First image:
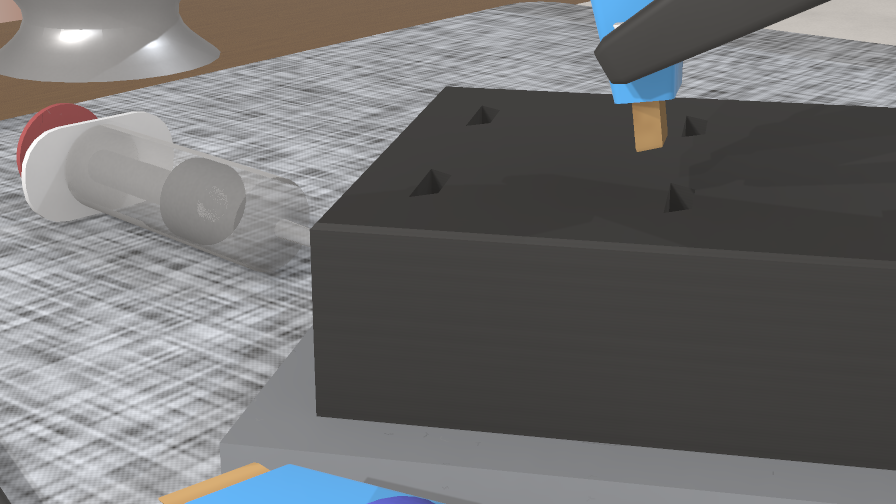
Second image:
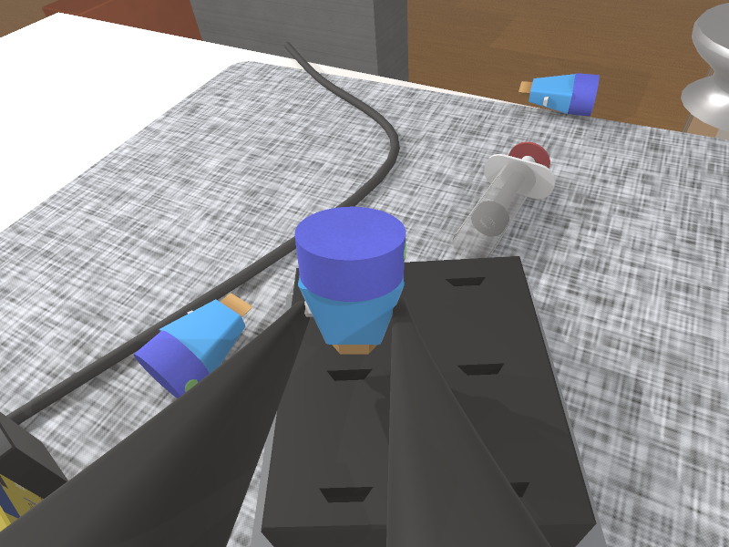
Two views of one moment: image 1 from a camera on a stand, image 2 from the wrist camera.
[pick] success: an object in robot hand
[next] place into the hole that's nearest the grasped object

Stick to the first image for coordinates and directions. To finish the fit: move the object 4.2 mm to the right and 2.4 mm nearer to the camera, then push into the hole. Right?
No. Swing the object's upper end 7° to the right and 5° nearer to the camera, pivoting on its lower end. Then make that move, and slide it straight in.
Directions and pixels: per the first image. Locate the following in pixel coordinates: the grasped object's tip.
[653, 142]
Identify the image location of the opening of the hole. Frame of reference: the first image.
[680, 198]
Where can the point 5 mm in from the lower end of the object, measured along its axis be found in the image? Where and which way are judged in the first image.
[650, 107]
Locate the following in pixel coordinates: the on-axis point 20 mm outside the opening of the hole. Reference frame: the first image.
[688, 58]
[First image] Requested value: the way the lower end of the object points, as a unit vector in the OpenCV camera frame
[0.11, 0.96, 0.24]
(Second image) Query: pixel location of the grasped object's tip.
[354, 350]
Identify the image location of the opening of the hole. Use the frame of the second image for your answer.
[349, 375]
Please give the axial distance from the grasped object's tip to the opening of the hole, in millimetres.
7.4 mm
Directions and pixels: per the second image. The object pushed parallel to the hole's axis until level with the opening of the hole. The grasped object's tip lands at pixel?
[356, 362]
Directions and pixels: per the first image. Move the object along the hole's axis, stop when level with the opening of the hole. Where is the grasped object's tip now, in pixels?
[650, 191]
